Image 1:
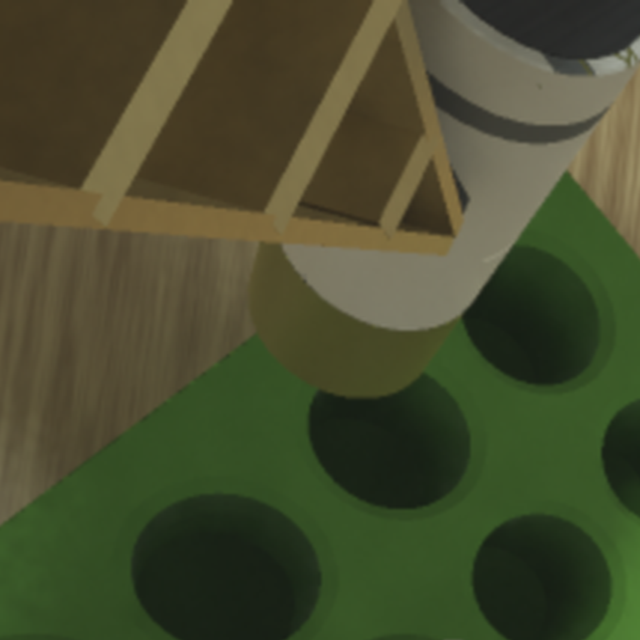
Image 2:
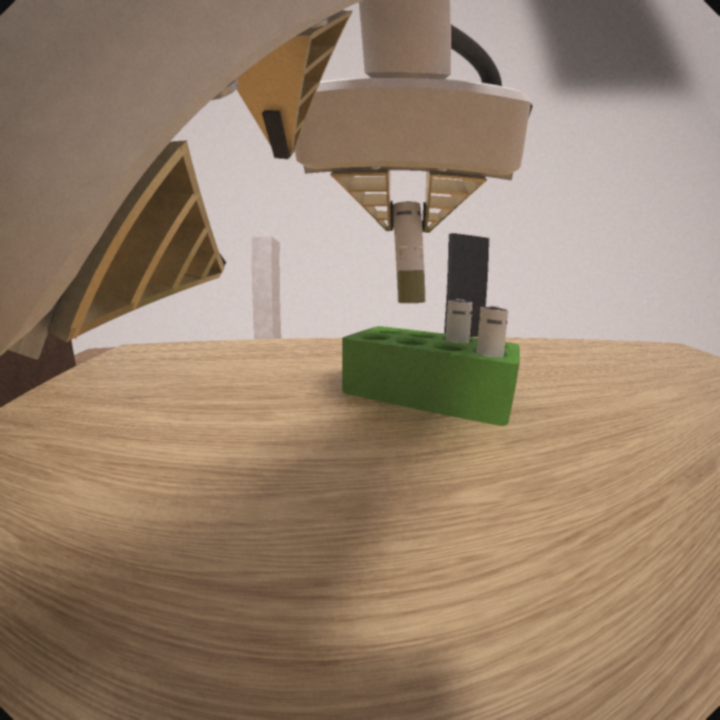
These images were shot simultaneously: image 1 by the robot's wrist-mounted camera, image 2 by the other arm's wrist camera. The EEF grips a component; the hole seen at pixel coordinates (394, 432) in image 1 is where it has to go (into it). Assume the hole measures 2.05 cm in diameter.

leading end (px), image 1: (344,316)
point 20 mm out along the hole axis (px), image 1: (424,395)
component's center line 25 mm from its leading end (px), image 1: (393,214)
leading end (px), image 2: (411,302)
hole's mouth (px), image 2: (410,341)
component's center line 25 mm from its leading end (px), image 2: (410,264)
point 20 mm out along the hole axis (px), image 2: (412,313)
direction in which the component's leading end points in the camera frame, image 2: [0.06, 0.96, 0.26]
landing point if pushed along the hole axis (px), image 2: (409,344)
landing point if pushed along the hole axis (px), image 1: (313,383)
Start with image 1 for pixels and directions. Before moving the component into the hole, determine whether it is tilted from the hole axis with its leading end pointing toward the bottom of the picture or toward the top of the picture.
down
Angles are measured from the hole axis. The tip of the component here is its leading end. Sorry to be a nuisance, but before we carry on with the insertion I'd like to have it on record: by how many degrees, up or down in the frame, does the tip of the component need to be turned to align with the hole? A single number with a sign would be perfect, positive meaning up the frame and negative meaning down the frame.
+4°
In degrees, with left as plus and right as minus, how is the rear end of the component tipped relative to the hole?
-2°
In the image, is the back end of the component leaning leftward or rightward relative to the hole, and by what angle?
Rightward, 2°
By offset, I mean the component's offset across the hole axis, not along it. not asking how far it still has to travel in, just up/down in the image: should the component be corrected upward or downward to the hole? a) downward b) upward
a
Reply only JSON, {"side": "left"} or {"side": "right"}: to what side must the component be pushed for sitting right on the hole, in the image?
{"side": "right"}
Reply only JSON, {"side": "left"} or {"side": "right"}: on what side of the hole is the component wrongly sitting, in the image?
{"side": "left"}
